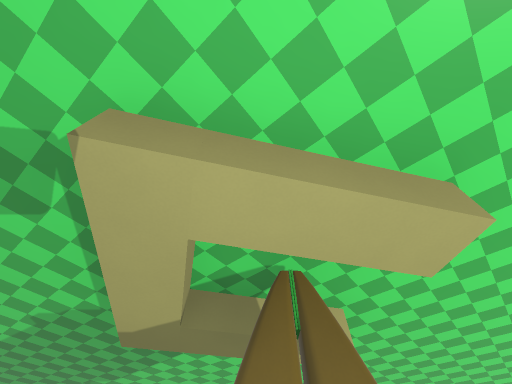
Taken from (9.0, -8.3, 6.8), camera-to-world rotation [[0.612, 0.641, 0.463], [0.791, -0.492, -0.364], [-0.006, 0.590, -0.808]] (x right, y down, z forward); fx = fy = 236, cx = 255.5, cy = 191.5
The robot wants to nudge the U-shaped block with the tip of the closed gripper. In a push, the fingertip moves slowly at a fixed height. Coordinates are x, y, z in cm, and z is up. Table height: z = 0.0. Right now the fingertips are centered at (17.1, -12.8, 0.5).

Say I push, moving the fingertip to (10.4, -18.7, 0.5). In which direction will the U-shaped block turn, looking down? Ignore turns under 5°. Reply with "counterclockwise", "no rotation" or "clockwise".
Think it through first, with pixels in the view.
The push goes from (289, 275) to (74, 249).
In the view, it goes mostly left.
The center of mass is at (236, 277). Projected to the push's height, it's at (236, 268).
The push's line passes through the center of mass.
Pushing left, through the center of mass, slides it with almost no turn.
Answer: no rotation
